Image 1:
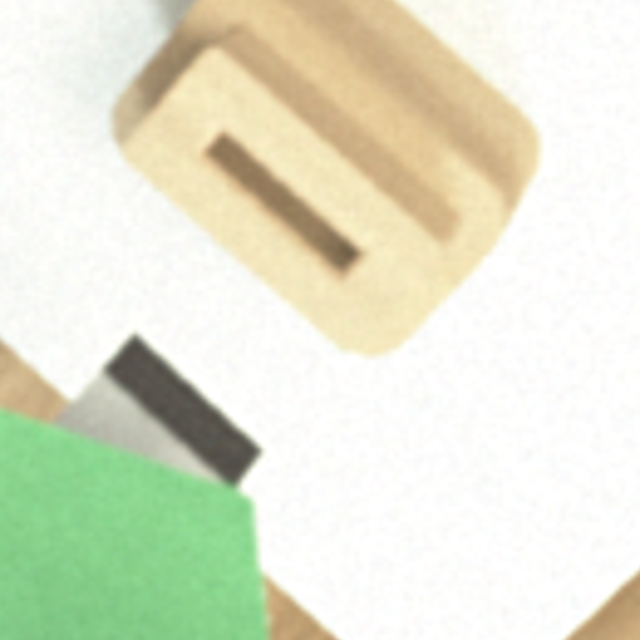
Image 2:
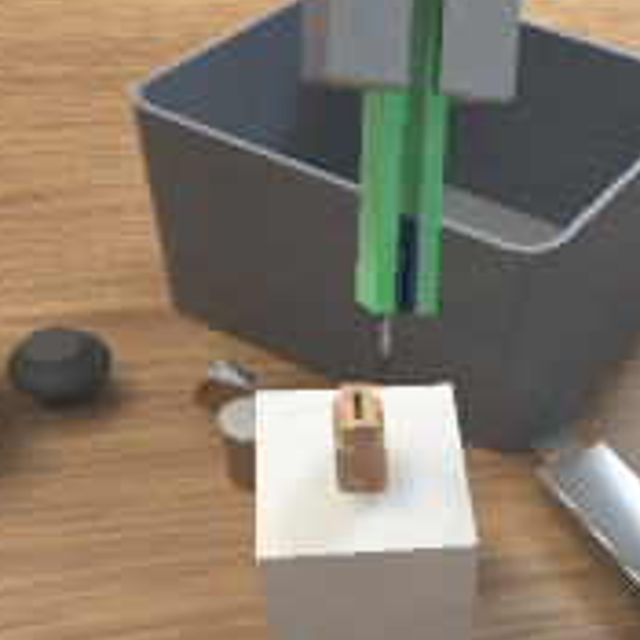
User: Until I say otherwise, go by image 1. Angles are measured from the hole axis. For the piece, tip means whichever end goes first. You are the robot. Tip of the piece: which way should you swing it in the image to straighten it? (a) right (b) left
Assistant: b
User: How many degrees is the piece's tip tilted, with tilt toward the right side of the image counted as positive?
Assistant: 7°
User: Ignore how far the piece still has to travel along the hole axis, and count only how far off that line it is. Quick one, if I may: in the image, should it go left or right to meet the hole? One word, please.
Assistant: right
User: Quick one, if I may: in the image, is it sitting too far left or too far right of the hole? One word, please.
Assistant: left
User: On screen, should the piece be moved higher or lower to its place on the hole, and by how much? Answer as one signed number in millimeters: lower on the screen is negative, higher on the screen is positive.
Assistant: +6 mm
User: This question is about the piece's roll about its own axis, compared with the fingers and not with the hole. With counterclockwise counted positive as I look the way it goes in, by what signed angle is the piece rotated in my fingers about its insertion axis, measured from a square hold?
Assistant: -8°
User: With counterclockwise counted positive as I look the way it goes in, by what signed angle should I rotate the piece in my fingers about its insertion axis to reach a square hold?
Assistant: 8°
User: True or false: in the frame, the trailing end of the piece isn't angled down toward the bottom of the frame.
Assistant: False
